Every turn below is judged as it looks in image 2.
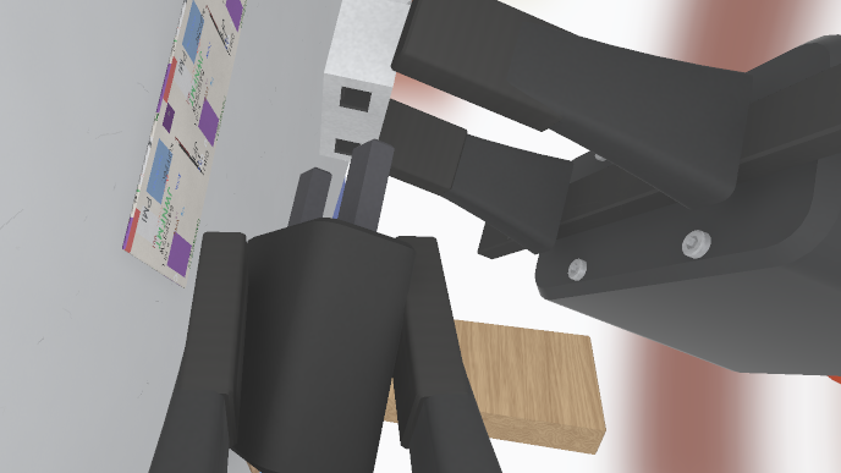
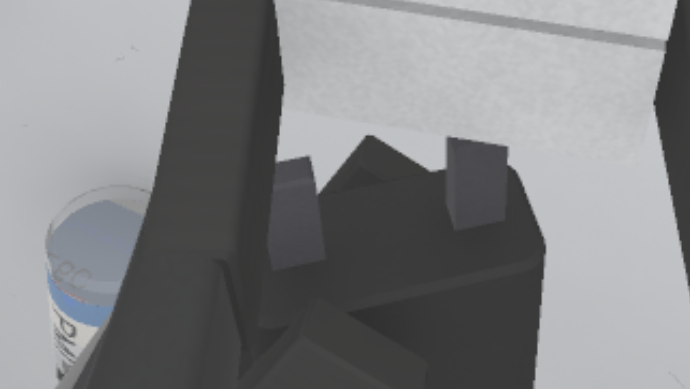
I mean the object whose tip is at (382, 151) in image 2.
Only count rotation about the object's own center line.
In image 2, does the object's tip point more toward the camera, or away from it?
toward
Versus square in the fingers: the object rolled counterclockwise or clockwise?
counterclockwise
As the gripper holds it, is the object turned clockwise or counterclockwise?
counterclockwise
